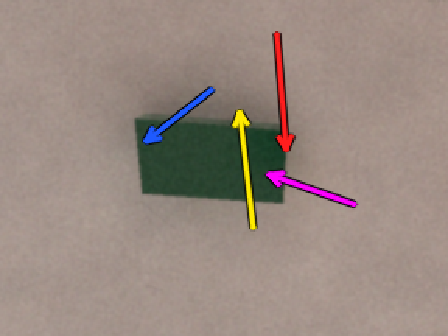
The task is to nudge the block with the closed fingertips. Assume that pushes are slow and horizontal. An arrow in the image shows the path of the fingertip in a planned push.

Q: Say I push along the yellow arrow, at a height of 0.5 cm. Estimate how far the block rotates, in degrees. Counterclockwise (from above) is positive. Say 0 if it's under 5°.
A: 59
